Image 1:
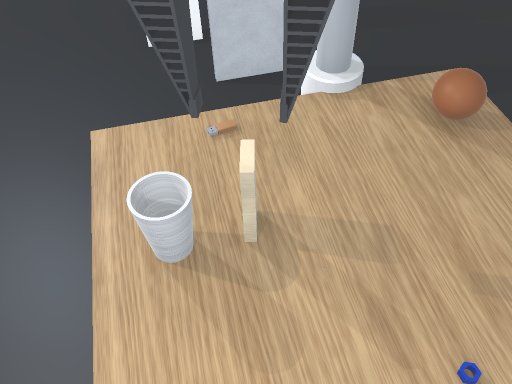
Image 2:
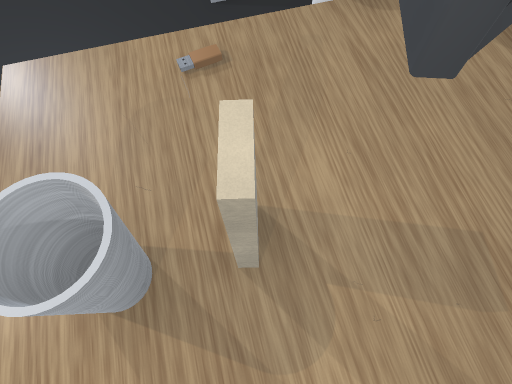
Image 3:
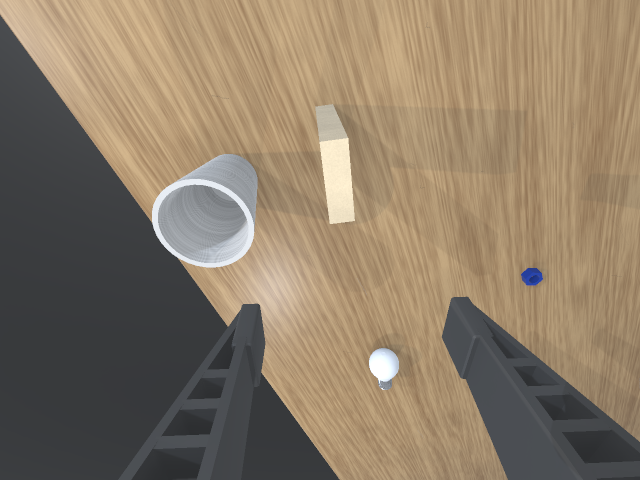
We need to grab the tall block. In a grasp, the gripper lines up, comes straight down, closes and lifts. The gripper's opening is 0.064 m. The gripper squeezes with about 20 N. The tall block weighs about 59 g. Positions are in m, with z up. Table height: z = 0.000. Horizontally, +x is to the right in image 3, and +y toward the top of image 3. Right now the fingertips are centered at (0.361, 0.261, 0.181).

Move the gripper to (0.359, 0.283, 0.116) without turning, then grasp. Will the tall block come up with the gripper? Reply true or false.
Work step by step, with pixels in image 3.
Open fingertips: (272, 194) and (403, 191)
Their height above the table: 0.116 m
Way in: clear.
Between the pads: nothing. They close 0.006 m short of it.
Answer: false

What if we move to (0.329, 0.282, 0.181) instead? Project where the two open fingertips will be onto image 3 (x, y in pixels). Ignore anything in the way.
(154, 279) and (358, 272)

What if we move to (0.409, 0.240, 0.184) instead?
(394, 368) and (561, 362)

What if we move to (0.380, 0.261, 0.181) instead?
(318, 322) and (499, 316)

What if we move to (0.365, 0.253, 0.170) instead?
(280, 320) and (442, 314)

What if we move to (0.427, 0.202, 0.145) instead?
(402, 353) and (519, 349)

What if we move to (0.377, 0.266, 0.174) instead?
(310, 300) and (486, 294)

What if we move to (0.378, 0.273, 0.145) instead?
(310, 242) and (459, 237)
